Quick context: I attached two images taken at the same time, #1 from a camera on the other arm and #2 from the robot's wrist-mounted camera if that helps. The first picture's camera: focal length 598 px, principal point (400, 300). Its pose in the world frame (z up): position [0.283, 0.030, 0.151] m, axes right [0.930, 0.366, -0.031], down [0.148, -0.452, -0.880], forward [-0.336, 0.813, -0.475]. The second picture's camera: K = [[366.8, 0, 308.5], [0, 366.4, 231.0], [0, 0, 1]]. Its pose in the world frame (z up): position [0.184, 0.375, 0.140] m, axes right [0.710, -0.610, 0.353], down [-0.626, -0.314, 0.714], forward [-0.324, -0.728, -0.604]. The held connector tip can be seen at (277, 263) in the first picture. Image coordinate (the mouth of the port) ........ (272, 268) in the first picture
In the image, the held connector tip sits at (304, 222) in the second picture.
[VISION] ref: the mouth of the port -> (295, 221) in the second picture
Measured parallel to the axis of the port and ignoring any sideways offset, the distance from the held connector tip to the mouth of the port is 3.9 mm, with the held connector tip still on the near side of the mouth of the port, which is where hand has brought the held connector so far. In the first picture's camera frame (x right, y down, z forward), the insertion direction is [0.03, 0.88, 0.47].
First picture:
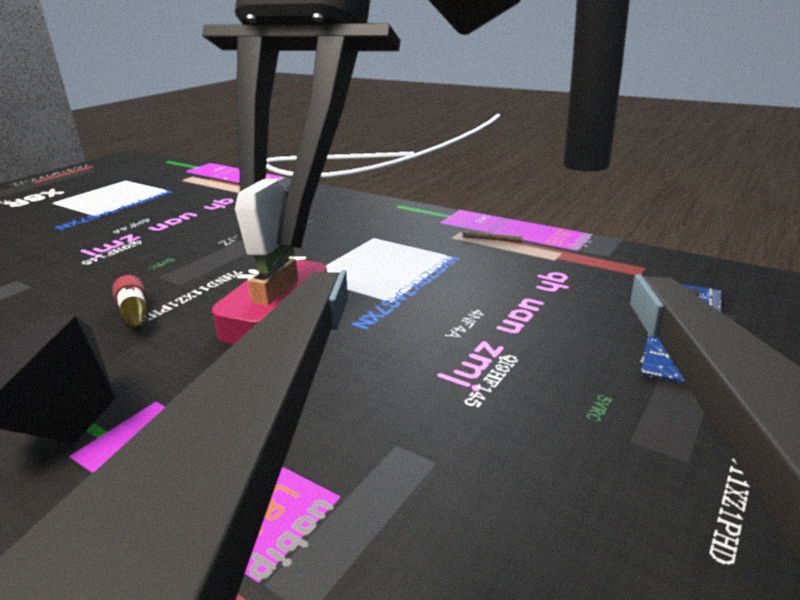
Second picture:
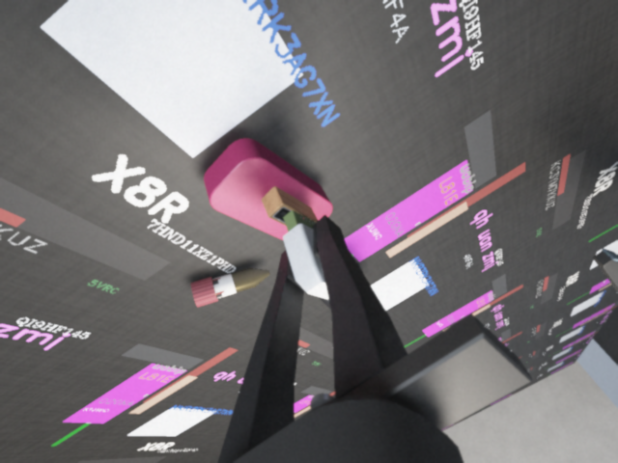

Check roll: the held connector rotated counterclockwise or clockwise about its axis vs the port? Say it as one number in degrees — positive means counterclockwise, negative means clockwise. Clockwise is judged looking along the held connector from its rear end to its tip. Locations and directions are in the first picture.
1
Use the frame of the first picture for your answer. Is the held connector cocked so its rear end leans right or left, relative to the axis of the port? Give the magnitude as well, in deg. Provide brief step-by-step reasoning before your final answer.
Tip at (277, 263)
30 mm back along its center line: (262, 203)
If it were straight, that would be at (268, 203)
The difference has a component of 5.9 px left
At about 2.22 px/mm, that's 5.9 / 2.22 = 2.7 mm
Its rear end leans asin(2.7 / 30) = 5° that way, so its tip points right
So: 5 deg left
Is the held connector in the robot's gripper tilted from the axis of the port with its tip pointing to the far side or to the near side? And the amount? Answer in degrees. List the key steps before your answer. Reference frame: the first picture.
If it were straight, the held connector would be seen about 66° from end-on
It's seen about 70° from end-on
Its rear end leans 70 - 66 = 4° to the far side, so its tip points to the near side
So: 4 deg to the near side
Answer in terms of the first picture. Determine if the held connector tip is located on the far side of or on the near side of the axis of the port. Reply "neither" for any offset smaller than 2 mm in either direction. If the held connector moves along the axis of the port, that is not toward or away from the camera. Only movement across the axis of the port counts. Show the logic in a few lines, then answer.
The first picture: tip at (277, 263), port at (272, 268)
The second picture: tip at (304, 222), port at (295, 221)
Let g be the gap along the axis, d the offset away from the first picture's camera, and s the offset to the right in the first picture
s ≈ 2.6 mm
In the first picture it looks 2.4 mm out along the axis: 0.91 g + 0.41 d = 2.4
In the second picture it looks 3.7 mm across the axis (right is positive): -0.87 d + 0.49 s = 3.7
Solving: g = 3.9 mm, d = -2.8 mm
So: Near side
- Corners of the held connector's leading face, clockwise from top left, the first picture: (258, 273), (284, 252), (295, 253), (268, 273)
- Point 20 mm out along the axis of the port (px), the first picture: (266, 230)
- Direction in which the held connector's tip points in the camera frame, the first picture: [0.13, 0.89, 0.44]
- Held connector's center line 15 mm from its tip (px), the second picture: (313, 247)
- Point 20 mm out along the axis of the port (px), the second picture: (310, 252)
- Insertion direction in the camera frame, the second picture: [-0.35, -0.71, 0.60]
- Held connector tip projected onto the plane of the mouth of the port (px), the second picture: (302, 216)
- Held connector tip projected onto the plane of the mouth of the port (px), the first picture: (278, 270)
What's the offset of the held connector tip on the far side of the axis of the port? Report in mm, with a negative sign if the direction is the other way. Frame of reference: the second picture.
-0.9
